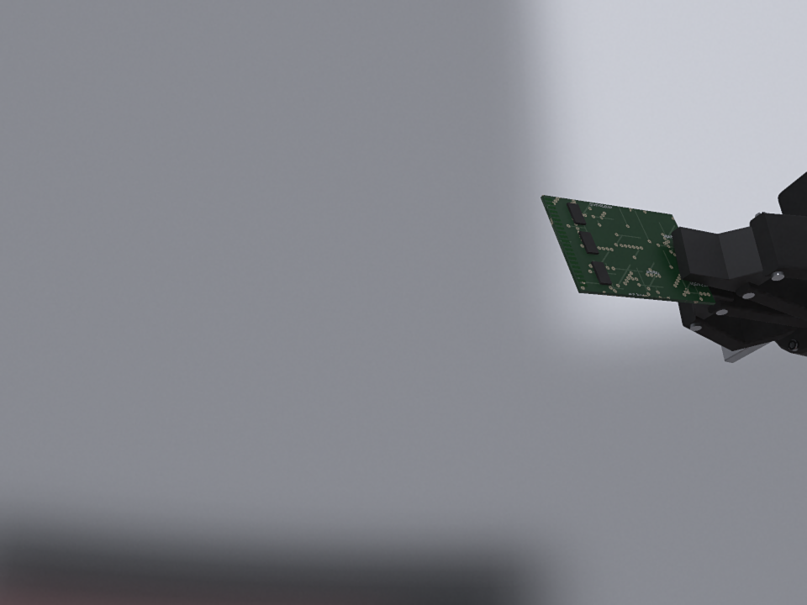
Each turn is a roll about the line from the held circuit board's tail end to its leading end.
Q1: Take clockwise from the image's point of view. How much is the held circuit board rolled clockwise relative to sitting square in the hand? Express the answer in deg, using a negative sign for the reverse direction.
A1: -9
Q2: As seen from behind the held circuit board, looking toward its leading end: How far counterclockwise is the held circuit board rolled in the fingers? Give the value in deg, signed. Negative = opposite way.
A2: -9
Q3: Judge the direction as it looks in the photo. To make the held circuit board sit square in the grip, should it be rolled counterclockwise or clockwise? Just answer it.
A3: Clockwise
